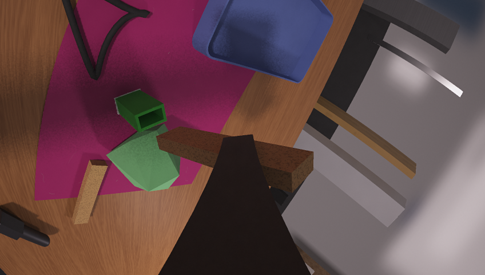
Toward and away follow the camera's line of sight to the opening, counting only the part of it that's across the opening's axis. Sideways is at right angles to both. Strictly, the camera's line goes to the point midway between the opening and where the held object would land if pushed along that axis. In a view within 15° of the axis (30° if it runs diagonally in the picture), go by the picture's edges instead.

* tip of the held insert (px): (169, 137)
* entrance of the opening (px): (151, 118)
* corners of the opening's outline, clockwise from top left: (138, 117), (161, 107), (163, 119), (141, 128)
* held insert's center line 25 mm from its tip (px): (190, 143)
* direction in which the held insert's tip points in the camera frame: [-0.77, -0.14, 0.63]
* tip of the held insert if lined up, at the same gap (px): (174, 135)
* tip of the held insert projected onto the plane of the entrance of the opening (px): (146, 119)
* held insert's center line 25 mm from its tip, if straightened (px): (188, 151)
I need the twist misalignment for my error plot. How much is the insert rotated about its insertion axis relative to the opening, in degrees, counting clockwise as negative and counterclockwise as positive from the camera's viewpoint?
-4.7°
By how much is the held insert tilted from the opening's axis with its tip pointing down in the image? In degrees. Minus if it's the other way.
12.4
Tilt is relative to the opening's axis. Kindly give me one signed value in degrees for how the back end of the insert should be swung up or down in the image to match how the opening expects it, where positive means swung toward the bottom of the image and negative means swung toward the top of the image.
+12.4°
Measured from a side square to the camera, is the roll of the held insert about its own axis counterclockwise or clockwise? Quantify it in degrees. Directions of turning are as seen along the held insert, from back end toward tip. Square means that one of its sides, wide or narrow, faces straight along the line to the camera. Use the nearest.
33.1° counterclockwise
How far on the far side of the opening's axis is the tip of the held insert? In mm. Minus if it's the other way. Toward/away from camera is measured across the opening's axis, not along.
-3
